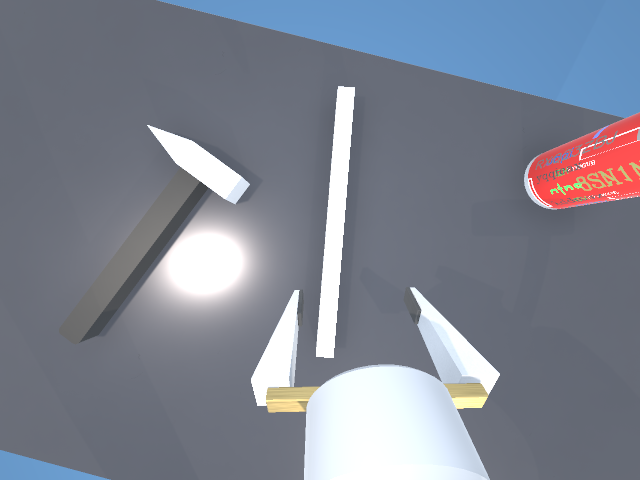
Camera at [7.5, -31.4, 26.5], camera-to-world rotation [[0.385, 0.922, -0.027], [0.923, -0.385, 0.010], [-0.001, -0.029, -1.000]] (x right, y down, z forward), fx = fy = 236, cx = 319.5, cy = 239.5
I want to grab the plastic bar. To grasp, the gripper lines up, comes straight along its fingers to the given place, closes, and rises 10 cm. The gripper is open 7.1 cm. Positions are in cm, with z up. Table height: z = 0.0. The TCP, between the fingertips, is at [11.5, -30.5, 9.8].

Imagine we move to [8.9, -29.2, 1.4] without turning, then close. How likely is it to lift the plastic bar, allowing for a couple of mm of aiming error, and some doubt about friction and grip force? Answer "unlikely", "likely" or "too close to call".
likely

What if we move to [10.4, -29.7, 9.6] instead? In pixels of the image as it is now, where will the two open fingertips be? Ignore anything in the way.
[308, 276] and [408, 274]

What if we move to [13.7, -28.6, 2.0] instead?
[333, 293] and [402, 291]

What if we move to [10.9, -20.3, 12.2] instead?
[451, 229] and [569, 226]

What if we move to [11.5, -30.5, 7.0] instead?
[305, 288] and [392, 286]

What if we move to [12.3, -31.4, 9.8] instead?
[296, 311] and [397, 309]

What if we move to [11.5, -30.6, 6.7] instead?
[305, 288] and [390, 286]

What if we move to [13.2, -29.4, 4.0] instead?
[325, 295] and [400, 293]

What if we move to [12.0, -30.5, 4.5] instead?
[309, 288] and [386, 287]
